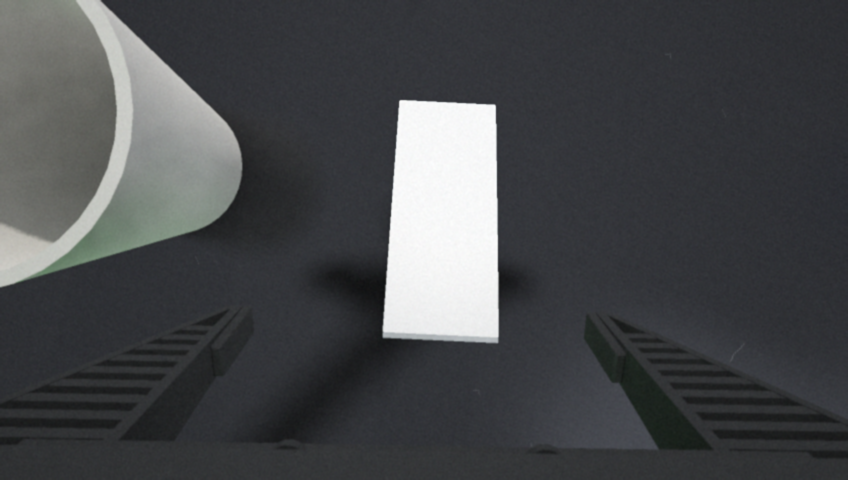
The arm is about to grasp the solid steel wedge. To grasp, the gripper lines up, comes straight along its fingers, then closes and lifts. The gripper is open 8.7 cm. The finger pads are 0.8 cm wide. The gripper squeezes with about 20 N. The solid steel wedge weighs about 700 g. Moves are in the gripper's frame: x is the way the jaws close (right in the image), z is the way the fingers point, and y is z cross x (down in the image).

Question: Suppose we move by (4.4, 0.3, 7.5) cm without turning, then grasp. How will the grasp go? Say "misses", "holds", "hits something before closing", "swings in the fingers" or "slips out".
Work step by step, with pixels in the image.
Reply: Open fingertips: (423, 248) and (639, 252)
Their height above the table: 1.6 cm
Way in: a finger hits the solid steel wedge at (409, 274).
Answer: hits something before closing

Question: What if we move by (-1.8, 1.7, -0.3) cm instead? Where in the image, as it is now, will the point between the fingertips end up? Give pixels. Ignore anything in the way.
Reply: (350, 383)

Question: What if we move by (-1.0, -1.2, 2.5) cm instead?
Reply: (387, 249)

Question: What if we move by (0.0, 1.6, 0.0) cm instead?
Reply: (418, 377)

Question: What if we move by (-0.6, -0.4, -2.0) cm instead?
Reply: (393, 341)

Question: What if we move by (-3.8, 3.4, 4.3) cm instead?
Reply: (313, 355)

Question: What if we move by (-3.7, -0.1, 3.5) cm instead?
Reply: (305, 271)

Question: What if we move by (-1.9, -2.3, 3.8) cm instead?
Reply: (363, 204)

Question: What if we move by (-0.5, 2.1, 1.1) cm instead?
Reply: (399, 372)
